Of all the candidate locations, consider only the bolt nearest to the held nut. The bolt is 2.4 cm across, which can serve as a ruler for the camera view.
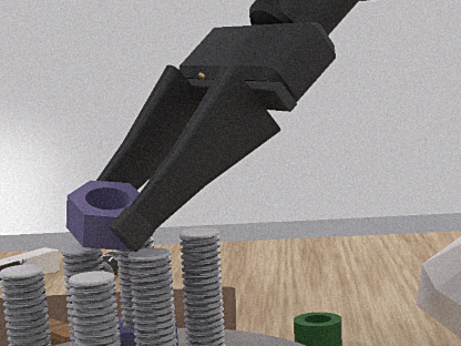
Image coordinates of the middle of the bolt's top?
(81, 247)
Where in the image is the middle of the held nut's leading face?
(105, 231)
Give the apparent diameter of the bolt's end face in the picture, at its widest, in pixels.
39 px
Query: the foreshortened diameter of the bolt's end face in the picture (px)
8 px
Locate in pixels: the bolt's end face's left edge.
(62, 248)
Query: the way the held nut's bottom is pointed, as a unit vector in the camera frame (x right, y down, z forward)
[-0.06, 0.79, 0.61]
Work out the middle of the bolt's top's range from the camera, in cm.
55.8 cm
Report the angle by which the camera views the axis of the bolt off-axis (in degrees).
77.5 degrees
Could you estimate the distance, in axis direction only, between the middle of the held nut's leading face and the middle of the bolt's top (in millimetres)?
8.9 mm
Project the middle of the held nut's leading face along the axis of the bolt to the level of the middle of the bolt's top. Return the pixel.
(107, 246)
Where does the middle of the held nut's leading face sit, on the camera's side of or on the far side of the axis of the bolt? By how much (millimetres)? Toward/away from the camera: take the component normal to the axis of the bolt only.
Hard to tell from this view: probably between 10.0 mm to the camera's side and 3.0 mm to the far side. I'd look again from closer, or from another side.
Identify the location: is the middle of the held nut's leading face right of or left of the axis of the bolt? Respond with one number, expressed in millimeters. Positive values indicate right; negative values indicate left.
14.5
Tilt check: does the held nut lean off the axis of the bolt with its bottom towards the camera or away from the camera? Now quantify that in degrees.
Away, 19.4 degrees
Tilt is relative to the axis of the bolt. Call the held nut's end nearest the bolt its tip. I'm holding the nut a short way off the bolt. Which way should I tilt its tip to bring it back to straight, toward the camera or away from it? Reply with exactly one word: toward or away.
toward
